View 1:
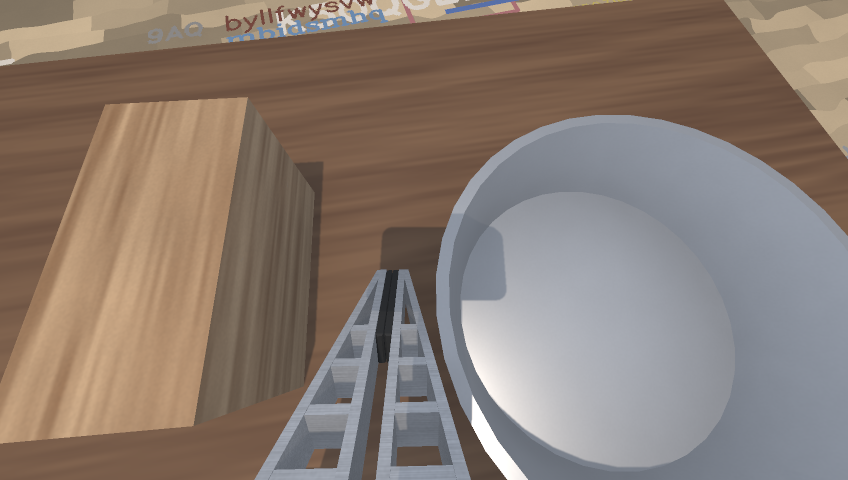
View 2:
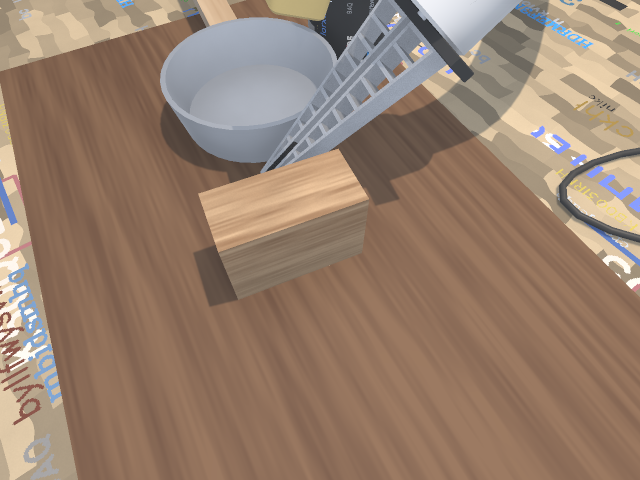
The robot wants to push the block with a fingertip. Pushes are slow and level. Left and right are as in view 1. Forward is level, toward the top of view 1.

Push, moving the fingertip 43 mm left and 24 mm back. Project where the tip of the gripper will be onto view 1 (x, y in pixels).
(267, 348)

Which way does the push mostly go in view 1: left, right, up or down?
left

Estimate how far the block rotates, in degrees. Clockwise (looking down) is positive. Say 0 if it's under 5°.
25
